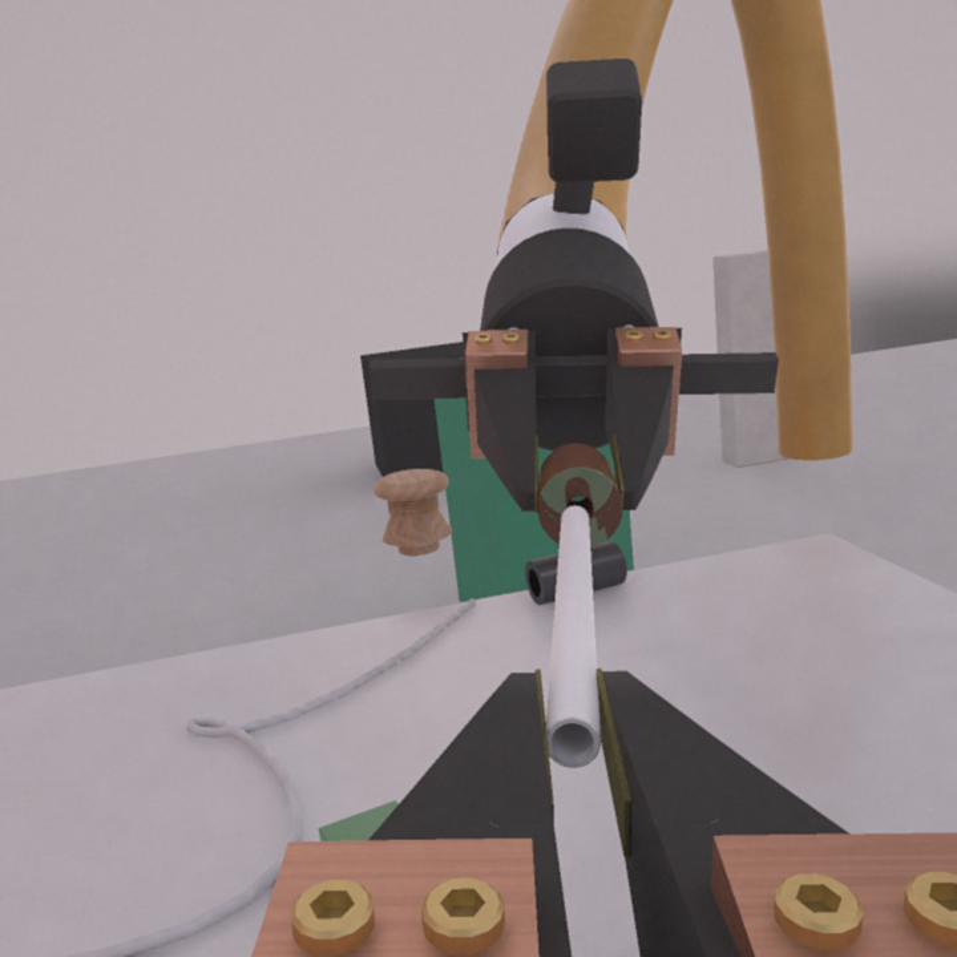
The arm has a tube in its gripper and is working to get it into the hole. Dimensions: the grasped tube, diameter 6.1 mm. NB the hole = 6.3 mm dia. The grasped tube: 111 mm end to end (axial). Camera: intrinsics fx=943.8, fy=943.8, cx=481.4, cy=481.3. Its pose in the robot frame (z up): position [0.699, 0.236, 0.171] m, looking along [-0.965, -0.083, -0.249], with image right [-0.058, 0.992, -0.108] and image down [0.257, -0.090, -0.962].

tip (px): (575,519)
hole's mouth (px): (580,509)
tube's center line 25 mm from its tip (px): (574,547)
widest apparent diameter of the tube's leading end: 27 px
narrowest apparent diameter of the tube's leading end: 26 px
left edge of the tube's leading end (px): (561,518)
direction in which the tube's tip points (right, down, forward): [0.10, -0.18, 0.98]
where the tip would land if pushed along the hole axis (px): (573,510)
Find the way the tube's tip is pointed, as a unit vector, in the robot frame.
[-1.00, 0.03, -0.08]
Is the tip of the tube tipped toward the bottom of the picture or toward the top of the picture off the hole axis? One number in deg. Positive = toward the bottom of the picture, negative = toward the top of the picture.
2
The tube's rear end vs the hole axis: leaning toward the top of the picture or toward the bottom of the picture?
up
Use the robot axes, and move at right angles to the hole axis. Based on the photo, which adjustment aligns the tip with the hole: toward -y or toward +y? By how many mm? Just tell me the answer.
1.5 mm +y
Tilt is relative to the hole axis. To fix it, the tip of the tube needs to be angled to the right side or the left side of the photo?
It needs to be angled to the left side.
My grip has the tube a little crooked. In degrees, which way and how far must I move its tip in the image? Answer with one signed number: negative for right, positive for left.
2°
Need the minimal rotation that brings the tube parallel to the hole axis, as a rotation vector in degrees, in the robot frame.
[0, 2, 2]
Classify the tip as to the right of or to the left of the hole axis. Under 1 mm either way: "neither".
left
